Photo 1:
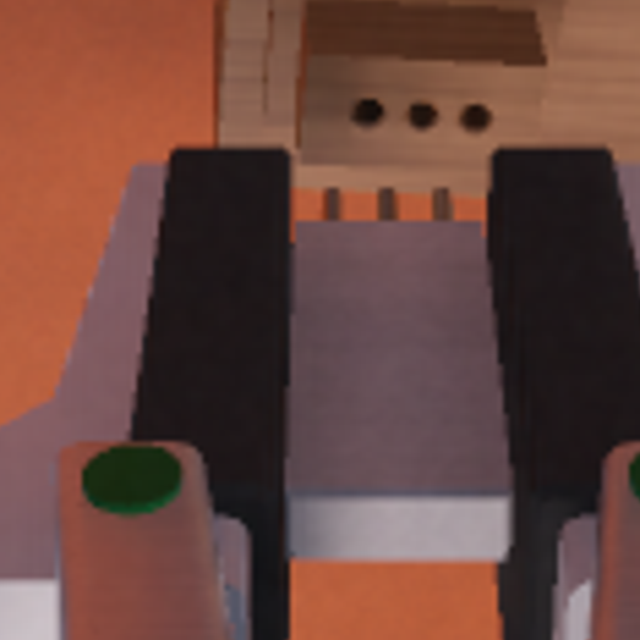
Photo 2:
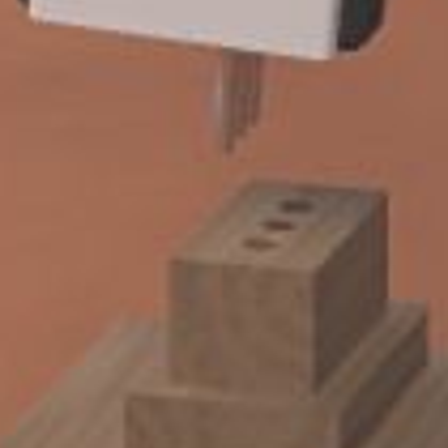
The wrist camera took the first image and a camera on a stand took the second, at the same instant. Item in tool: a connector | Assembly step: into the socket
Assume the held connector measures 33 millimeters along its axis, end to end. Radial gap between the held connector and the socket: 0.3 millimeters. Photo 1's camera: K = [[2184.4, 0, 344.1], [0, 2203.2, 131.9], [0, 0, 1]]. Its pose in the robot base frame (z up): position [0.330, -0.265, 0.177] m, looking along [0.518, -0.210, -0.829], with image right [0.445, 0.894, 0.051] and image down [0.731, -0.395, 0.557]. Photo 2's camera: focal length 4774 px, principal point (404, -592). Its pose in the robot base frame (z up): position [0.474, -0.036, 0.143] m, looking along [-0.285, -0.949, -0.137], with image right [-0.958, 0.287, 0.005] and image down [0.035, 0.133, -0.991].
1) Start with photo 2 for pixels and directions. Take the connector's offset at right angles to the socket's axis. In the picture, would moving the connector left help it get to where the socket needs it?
No
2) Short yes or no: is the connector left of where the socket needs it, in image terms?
Yes
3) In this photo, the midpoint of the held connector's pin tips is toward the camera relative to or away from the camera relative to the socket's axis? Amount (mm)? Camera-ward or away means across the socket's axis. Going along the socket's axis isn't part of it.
Away, 3.1 mm
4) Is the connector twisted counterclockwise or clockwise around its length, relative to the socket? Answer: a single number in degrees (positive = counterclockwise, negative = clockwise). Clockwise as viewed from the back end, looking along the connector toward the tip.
5
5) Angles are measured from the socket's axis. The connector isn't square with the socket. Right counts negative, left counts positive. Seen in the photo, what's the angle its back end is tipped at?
-6°
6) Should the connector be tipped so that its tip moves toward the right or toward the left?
Its tip should move toward the right.
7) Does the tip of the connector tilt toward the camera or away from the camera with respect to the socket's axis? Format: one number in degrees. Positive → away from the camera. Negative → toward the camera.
-2
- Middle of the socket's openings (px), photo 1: (421, 116)
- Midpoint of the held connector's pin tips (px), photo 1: (387, 196)
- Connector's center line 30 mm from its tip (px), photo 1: (396, 491)
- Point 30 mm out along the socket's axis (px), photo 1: (466, 427)
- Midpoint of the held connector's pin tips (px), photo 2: (234, 135)
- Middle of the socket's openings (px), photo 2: (281, 223)
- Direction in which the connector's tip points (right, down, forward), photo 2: [-0.10, 0.99, 0.10]
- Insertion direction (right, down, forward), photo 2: [0.00, 0.99, 0.14]
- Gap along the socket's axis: 4.3 mm
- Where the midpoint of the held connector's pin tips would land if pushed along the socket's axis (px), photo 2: (234, 207)
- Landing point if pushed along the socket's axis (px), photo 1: (382, 158)
